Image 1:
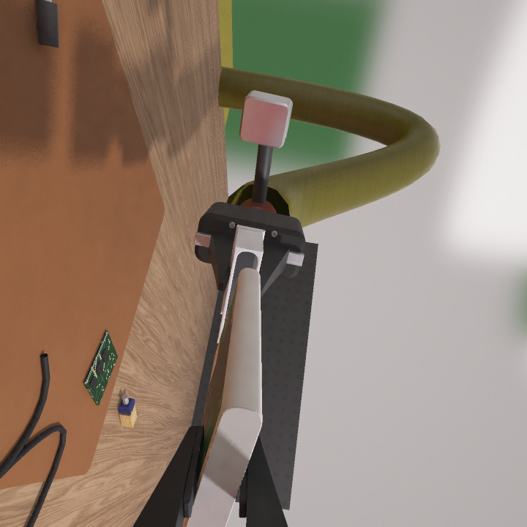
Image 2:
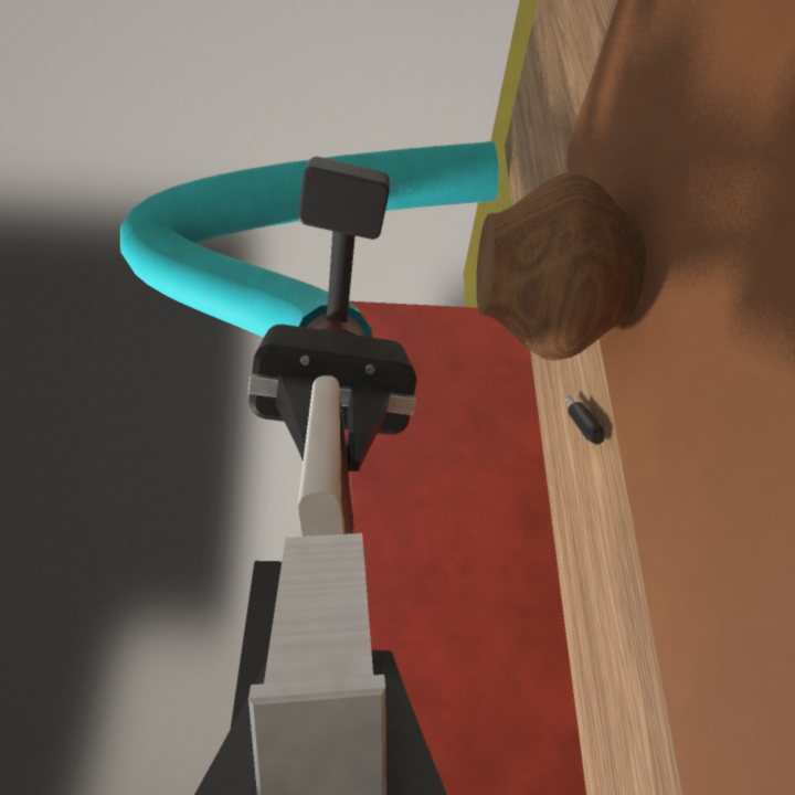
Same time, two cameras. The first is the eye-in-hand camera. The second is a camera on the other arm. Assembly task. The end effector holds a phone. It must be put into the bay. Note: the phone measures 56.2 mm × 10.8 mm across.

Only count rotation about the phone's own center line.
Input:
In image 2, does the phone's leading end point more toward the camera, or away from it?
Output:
Toward
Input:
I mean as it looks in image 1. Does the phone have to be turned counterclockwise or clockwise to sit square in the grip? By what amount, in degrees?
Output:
Counterclockwise, 15°
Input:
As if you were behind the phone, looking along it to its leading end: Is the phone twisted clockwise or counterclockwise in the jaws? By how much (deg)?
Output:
Clockwise, 15°
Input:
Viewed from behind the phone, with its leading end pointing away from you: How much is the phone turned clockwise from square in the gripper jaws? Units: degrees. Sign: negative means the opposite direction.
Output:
15
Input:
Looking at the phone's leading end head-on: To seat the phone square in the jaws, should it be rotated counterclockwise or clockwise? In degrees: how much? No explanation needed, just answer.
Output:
Clockwise, 15°
